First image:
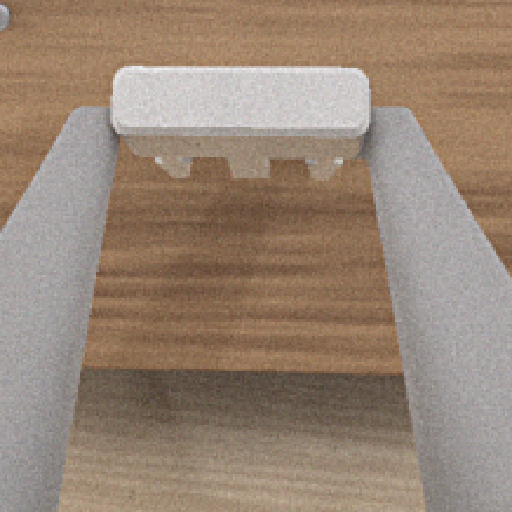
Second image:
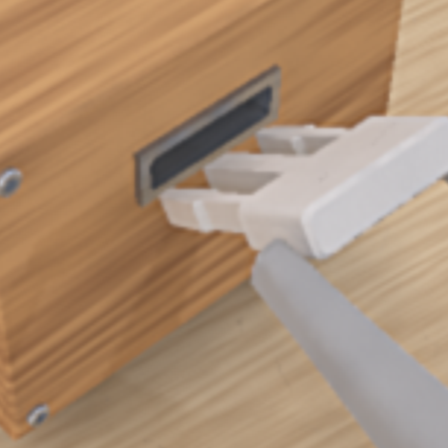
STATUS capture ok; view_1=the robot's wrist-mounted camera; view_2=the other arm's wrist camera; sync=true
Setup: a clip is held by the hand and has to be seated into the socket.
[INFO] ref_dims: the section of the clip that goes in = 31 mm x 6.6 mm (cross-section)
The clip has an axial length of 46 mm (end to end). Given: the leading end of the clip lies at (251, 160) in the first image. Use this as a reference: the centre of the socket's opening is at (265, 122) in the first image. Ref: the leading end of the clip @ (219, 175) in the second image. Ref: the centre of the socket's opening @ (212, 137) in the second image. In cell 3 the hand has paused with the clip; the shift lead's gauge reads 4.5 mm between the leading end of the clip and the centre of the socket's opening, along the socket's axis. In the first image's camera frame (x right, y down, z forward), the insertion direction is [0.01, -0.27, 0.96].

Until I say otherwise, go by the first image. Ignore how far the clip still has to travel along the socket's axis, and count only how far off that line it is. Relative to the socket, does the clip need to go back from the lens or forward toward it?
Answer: Forward toward the lens, 5 mm.

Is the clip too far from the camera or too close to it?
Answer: Too far from the camera, by 5 mm.

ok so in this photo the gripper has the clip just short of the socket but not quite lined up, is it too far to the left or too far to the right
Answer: too far to the left

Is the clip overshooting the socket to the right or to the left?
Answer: left

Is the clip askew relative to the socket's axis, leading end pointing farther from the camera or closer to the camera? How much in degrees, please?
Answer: 31 deg farther

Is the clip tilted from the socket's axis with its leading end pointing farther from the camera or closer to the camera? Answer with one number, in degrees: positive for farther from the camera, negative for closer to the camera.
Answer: 31

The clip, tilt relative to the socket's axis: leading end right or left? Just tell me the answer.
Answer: Right
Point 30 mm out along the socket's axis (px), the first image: (266, 187)
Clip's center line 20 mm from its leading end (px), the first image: (246, 137)
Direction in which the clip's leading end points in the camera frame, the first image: [0.04, 0.27, 0.96]
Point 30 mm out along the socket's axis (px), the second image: (330, 213)
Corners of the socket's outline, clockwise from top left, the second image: (149, 161), (272, 82), (270, 115), (150, 193)
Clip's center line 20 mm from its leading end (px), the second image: (285, 179)
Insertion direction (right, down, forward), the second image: [-0.63, -0.54, 0.56]
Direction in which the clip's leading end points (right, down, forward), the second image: [-0.47, -0.14, 0.87]
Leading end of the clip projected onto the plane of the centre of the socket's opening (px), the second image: (202, 164)
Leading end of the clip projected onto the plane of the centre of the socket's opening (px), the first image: (251, 150)
